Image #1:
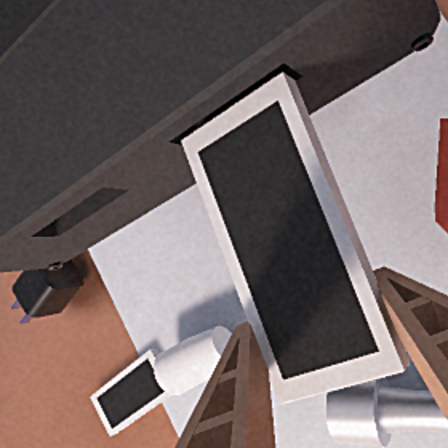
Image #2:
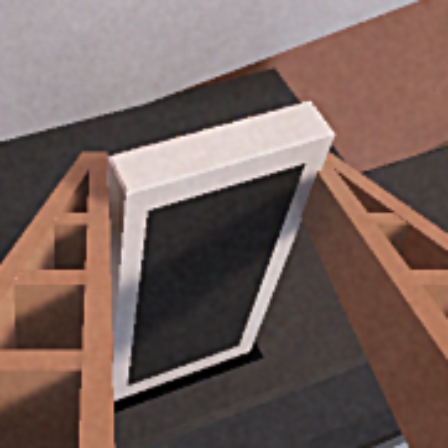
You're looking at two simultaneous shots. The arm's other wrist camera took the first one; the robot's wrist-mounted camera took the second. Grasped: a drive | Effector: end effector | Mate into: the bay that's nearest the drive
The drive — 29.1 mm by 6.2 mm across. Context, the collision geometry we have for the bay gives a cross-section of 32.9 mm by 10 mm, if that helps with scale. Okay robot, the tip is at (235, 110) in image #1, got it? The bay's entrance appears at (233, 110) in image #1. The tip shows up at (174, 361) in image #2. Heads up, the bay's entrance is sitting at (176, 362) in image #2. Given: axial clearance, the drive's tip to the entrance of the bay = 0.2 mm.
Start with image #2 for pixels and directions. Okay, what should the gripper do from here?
It's lined up and straight, so push it straight in.

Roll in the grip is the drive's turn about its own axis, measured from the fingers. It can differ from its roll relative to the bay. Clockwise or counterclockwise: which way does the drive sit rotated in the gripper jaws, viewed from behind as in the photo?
Counterclockwise

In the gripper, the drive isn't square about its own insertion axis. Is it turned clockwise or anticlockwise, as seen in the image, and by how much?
anticlockwise, 20.3°
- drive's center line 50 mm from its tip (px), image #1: (315, 315)
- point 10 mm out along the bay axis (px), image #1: (248, 149)
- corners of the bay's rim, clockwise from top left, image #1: (168, 142), (283, 62), (303, 76), (193, 148)
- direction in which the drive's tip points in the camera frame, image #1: [-0.35, -0.93, 0.12]
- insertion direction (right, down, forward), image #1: [-0.35, -0.93, 0.12]
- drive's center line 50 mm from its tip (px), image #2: (207, 214)
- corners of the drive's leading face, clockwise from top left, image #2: (98, 371), (234, 323), (249, 352), (110, 402)
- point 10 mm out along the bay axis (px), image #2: (181, 339)
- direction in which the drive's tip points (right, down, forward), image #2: [-0.02, 0.67, 0.74]
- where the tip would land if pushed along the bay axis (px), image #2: (174, 362)
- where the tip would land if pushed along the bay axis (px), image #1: (234, 109)
